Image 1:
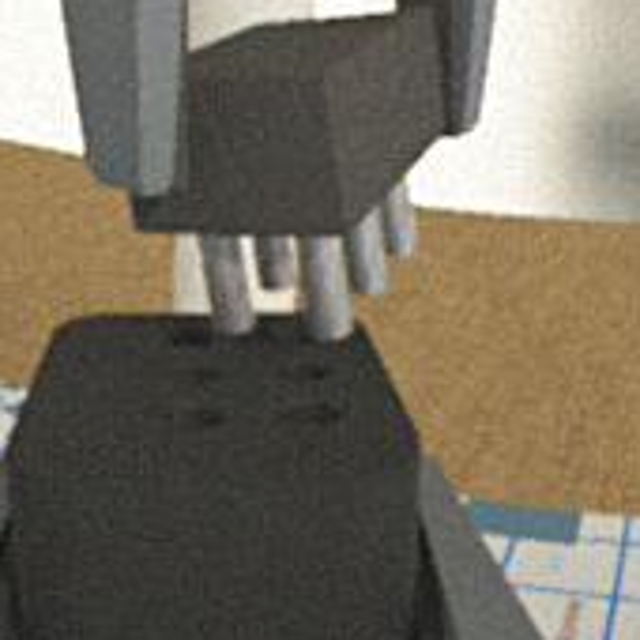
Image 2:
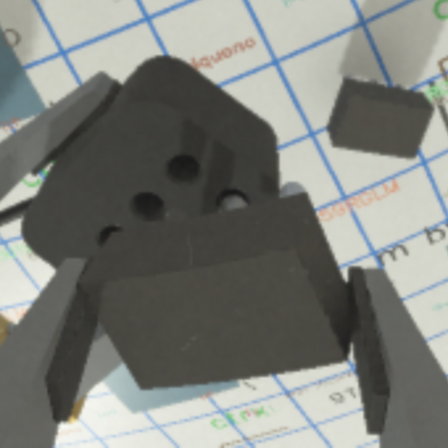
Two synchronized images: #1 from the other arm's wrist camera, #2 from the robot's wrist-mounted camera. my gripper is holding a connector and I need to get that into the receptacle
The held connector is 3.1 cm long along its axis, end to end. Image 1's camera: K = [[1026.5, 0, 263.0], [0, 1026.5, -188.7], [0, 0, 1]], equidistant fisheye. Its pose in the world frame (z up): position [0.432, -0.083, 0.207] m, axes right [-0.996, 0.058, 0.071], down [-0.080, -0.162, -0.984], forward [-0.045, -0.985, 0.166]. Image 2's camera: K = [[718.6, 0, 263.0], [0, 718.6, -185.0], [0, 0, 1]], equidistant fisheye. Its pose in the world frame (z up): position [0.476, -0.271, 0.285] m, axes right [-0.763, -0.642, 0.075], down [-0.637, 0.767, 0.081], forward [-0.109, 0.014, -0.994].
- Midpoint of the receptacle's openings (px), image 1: (246, 370)
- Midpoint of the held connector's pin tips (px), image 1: (322, 286)
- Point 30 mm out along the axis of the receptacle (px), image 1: (242, 112)
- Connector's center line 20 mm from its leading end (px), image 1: (298, 133)
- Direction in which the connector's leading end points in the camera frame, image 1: [0.15, 0.99, -0.08]
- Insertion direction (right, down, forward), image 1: [0.01, 0.99, -0.16]
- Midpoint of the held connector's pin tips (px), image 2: (245, 230)
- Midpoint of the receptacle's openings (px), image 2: (171, 222)
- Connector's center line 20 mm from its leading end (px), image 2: (224, 289)
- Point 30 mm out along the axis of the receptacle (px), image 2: (153, 315)
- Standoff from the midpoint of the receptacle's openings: 6.3 mm
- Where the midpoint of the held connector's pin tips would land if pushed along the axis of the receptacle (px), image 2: (245, 213)
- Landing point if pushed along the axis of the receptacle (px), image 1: (322, 333)
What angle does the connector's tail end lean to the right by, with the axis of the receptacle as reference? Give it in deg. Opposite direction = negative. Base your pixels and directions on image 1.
-8.0
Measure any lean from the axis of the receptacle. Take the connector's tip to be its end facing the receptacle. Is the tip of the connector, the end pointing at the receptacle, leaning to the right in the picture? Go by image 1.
Yes
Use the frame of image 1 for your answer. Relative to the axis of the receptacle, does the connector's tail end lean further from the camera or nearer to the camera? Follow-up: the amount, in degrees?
5.1° nearer
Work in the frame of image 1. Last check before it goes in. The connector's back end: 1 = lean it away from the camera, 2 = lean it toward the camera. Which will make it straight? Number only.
1
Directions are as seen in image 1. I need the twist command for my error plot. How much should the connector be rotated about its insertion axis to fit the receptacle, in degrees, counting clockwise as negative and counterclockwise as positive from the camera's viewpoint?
29.5°
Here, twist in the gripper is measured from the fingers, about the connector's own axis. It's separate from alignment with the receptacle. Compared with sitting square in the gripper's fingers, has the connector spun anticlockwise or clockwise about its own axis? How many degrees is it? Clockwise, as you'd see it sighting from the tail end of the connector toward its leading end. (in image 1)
21.8° anticlockwise
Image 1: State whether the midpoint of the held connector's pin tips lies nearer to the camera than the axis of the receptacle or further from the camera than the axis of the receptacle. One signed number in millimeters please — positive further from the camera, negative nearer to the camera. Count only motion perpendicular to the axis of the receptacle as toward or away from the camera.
12.4
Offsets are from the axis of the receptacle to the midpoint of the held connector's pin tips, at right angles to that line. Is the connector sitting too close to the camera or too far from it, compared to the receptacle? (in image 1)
Too far
